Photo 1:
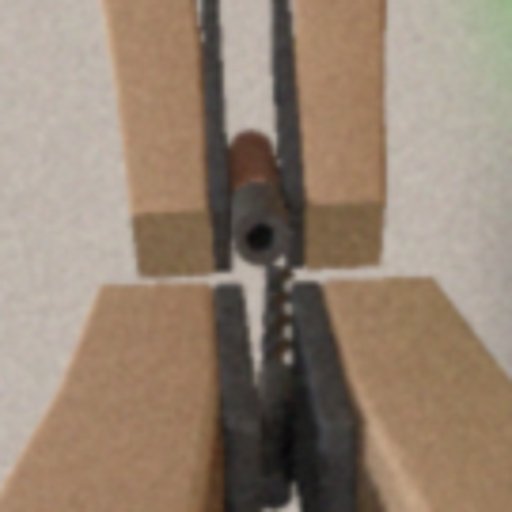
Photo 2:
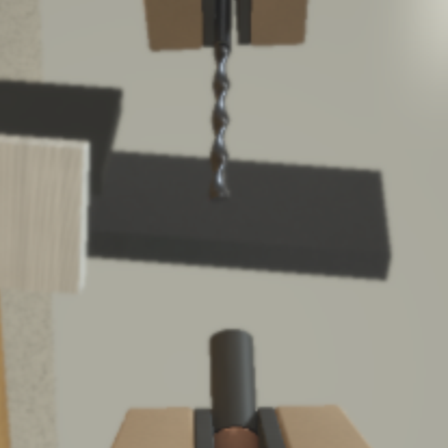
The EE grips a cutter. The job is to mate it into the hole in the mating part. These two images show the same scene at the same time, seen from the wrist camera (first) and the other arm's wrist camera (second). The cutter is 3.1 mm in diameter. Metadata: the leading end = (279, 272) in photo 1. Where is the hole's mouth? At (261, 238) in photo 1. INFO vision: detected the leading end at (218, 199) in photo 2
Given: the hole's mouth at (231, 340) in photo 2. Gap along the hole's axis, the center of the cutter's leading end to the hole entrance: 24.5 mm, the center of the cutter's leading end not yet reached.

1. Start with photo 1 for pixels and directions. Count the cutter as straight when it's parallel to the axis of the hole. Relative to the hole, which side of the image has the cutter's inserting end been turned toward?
Right
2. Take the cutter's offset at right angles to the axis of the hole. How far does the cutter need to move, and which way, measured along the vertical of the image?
2.9 mm toward the bottom
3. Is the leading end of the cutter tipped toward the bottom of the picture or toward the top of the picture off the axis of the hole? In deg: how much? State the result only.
0°
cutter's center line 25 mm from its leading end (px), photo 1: (277, 347)
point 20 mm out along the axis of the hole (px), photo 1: (266, 287)
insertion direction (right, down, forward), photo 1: [0.01, -0.26, 0.97]
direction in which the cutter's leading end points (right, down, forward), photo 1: [0.06, -0.26, 0.96]
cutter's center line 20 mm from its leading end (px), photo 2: (221, 104)
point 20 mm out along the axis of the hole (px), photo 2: (227, 233)
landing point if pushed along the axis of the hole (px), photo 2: (223, 330)
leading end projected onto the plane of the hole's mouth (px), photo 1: (271, 214)
